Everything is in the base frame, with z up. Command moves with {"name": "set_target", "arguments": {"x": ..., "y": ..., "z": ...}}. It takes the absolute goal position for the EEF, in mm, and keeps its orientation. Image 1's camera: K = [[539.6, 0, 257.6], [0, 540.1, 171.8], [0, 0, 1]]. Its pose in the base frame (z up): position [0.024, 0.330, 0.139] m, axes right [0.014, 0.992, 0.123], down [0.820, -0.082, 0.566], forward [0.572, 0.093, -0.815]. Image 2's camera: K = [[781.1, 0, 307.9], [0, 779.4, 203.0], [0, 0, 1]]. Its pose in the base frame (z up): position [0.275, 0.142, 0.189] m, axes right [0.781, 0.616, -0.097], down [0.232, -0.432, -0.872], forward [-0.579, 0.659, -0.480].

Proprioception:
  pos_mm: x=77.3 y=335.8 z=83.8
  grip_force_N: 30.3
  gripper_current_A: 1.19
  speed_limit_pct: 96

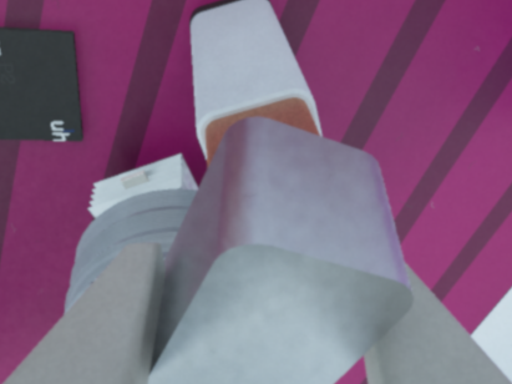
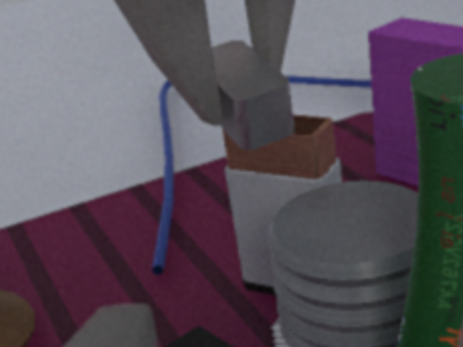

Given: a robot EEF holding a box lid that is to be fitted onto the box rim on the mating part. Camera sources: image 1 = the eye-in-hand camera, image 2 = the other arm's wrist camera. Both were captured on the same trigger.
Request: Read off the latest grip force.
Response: 30.3 N

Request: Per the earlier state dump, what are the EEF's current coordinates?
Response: x=77.3 y=335.8 z=83.8

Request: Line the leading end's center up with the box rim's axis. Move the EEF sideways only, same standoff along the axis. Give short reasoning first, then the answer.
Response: Now at x=77.3 y=335.8 z=83.8
Move by x=8.4 y=7.4 z=0.0
x: 77.3 + 8.4 = 85.7
y: 335.8 + 7.4 = 343.2
z: 83.8 + 0.0 = 83.8
Answer: {"name": "set_target", "arguments": {"x": 85.7, "y": 343.2, "z": 83.8}}

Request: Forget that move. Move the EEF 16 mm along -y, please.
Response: {"name": "set_target", "arguments": {"x": 77.3, "y": 319.8, "z": 83.8}}
